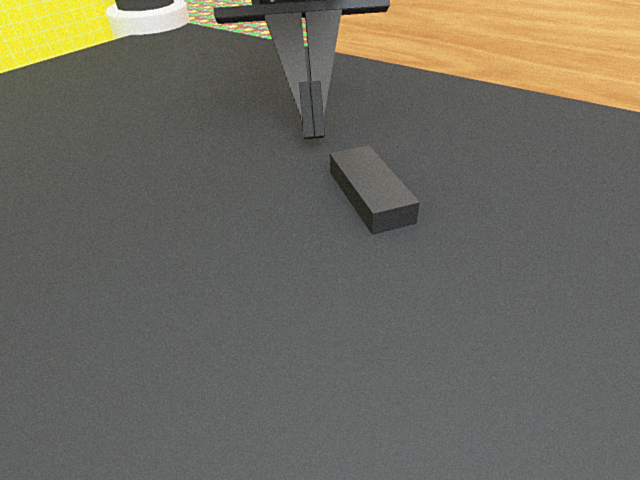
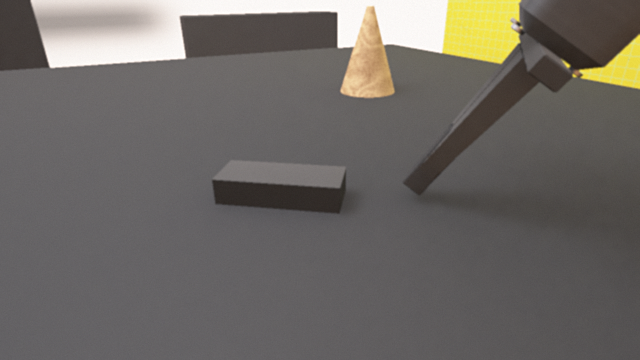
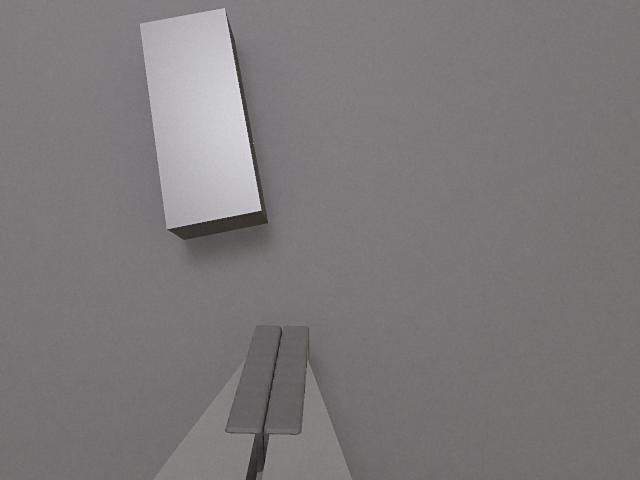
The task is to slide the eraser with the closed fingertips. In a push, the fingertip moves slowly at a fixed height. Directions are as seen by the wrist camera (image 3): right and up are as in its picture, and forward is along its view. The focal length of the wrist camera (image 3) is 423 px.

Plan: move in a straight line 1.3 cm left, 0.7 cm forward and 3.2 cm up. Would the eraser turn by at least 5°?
No.

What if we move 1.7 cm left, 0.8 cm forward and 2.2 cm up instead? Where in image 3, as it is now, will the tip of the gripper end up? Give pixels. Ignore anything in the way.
(217, 249)
